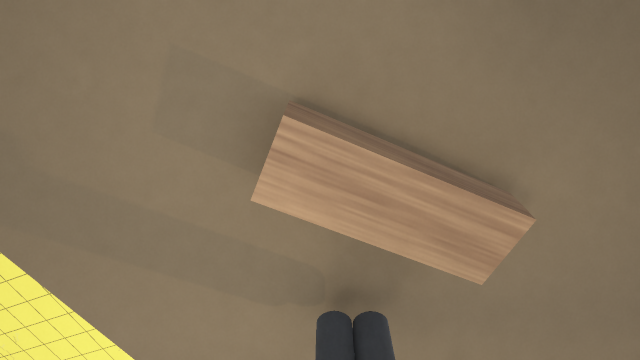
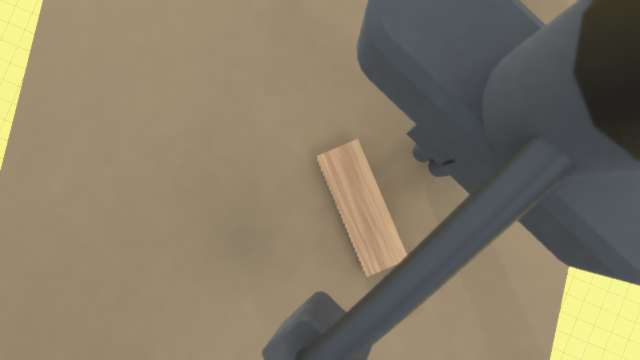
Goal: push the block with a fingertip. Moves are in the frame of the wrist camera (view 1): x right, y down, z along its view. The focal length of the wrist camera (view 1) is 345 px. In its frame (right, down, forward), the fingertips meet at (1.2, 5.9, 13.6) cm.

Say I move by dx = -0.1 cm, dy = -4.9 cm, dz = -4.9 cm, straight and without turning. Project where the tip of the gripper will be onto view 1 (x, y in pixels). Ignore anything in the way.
(364, 220)

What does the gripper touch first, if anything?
Nothing
